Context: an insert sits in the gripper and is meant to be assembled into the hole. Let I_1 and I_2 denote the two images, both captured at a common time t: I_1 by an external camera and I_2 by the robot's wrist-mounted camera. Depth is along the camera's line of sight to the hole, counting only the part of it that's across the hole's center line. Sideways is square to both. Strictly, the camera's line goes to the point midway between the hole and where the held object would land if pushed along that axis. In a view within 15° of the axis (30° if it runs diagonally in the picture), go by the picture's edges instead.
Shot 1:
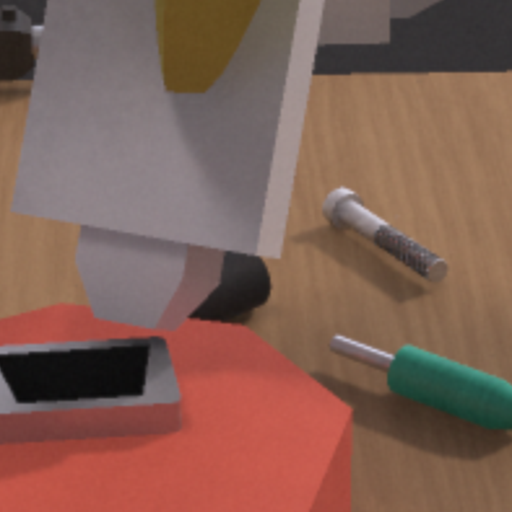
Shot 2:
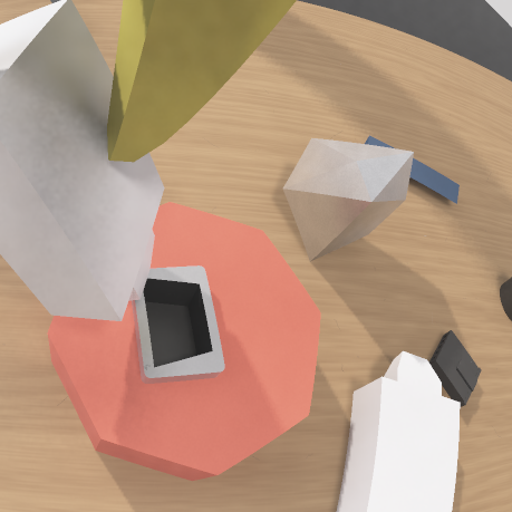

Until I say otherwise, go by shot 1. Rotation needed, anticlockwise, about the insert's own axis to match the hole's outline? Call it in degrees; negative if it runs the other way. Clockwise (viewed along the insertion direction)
+24
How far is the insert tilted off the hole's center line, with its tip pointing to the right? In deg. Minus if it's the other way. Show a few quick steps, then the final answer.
Tip at (130, 323)
30 mm back along its center line: (156, 171)
If it were straight, that would be at (127, 183)
The difference has a component of 30.9 px to the right
At about 5.24 px/mm, that's 30.9 / 5.24 = 5.9 mm
Its upper end leans asin(5.9 / 30) = 11° that way, so its tip points to the left
=> -11
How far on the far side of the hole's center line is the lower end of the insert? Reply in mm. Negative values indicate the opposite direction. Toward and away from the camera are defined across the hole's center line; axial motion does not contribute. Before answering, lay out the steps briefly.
Shot 1: tip at (130, 323), hole at (75, 374)
Shot 2: tip at (131, 283), hole at (177, 318)
Let g be the gap along the axis, d the offset away from shot 1's camera, and s the offset to the right in shot 1
s ≈ 10.7 mm
In shot 1 it looks 9.5 mm out along the axis: 0.87 g + 0.49 d - 0.01 s = 9.5
In shot 2 it looks -18.1 mm across the axis (right is positive): -0.87 d - 0.5 s = -18.1
Solving: g = 2.8 mm, d = 14.7 mm
=> +14.7
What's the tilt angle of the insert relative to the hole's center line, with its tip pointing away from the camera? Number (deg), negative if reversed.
-25
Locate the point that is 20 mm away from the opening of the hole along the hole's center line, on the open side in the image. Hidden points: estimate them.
(72, 280)
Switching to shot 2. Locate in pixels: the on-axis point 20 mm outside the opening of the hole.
(192, 289)
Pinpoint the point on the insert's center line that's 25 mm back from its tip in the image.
(102, 230)
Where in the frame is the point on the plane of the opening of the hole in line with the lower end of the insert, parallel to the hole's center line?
(130, 287)
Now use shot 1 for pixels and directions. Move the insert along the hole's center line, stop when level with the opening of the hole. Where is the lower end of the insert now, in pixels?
(130, 336)
